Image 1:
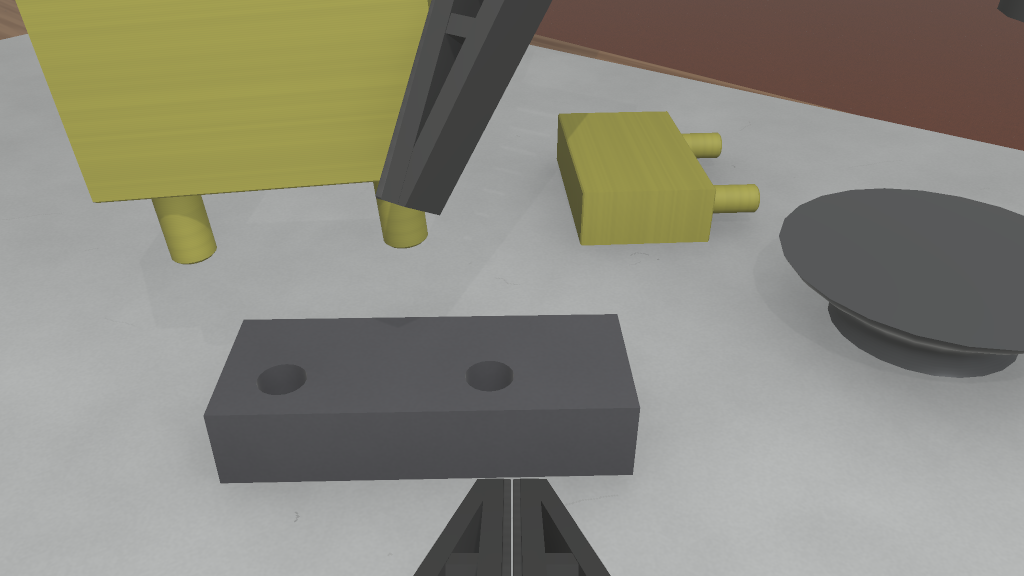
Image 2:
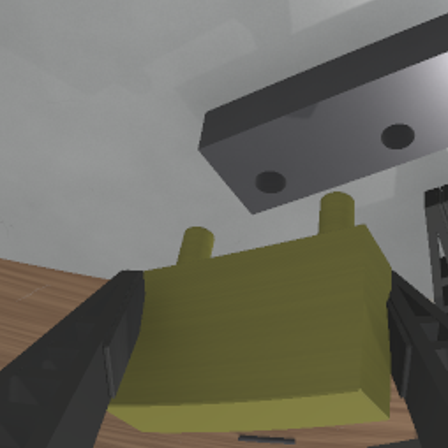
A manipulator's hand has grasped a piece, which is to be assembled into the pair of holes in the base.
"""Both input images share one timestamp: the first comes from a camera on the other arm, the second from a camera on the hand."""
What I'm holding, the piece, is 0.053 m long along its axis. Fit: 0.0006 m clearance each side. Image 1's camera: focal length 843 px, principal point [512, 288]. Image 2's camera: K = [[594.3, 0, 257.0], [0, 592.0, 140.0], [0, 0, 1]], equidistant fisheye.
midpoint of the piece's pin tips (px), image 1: [300, 246]
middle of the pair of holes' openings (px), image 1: [386, 377]
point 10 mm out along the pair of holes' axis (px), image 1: [382, 335]
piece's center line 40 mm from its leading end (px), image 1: [247, 32]
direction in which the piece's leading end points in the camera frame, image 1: [0.08, 0.84, 0.54]
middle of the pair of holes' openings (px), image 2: [332, 160]
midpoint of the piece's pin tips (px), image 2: [264, 219]
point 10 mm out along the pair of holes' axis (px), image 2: [333, 185]
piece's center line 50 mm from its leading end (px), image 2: [234, 404]
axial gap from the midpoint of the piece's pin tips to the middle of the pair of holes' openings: 23.7 mm
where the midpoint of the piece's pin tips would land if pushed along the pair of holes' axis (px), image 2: [269, 155]
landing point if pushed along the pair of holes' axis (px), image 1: [315, 349]
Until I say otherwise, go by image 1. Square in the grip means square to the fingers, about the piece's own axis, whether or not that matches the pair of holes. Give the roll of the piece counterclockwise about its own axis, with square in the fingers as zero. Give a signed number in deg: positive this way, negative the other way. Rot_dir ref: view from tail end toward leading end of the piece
29
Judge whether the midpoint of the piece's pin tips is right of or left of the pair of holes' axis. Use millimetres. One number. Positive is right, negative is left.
-12.9
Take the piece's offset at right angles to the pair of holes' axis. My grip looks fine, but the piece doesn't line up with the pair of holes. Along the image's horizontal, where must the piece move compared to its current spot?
To the right of it.
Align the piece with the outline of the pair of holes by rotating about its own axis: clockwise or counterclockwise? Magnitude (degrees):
counterclockwise, 1°
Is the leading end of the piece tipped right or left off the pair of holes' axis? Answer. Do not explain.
right
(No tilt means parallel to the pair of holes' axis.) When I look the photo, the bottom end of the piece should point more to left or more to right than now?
left
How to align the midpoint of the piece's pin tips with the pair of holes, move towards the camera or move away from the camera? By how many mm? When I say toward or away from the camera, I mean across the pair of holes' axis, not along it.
towards, 12.4 mm
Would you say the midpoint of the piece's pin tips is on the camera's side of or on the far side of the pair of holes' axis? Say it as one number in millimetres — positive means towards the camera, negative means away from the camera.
-12.4
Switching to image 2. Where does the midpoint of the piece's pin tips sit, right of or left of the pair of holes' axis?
left
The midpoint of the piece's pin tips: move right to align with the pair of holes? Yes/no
yes
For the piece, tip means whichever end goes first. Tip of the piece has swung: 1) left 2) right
2
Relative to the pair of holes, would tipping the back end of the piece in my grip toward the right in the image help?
Yes
